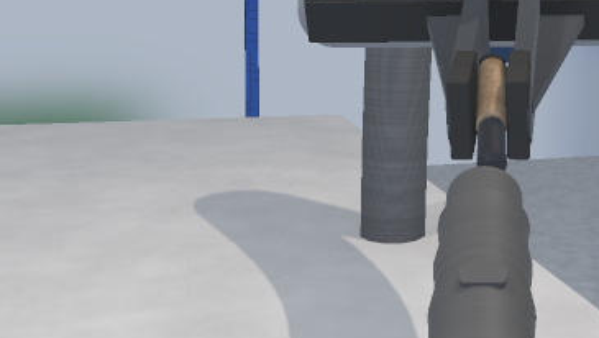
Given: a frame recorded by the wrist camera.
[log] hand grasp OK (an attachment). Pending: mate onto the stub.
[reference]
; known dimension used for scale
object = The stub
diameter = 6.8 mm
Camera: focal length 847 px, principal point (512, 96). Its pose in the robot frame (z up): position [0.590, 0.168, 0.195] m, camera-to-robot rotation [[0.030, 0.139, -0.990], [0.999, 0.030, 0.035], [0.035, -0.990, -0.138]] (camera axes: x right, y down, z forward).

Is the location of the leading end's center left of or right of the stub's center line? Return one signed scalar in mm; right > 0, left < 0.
-2
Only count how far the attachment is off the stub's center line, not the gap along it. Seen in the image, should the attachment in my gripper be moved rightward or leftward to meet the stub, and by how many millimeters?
Rightward, 2 mm
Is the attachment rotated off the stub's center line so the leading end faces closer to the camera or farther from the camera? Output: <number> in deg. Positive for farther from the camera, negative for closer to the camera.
0.0
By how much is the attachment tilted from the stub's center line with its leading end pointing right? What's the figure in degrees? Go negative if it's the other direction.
0.0
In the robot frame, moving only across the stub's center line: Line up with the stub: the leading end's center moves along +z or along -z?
+z
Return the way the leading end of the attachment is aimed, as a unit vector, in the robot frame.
[-0.96, 0.00, 0.27]
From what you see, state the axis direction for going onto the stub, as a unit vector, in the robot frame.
[-0.96, 0.00, 0.27]
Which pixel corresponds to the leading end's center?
(484, 198)
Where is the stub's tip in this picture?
(491, 167)
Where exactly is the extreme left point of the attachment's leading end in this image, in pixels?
(446, 198)
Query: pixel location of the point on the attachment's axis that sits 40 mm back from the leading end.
(482, 321)
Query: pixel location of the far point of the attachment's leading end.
(484, 231)
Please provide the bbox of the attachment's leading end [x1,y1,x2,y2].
[446, 165, 522, 230]
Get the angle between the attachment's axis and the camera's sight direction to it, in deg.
30.4°
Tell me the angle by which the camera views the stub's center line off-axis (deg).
28.3°
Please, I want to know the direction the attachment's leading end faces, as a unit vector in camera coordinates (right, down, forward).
[-0.02, -0.40, 0.92]
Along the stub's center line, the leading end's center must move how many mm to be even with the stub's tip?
12 mm
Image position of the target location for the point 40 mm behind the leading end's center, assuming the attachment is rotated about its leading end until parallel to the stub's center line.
(482, 321)
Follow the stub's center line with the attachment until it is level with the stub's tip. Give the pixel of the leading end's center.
(484, 171)
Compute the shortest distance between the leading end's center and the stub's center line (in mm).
2 mm
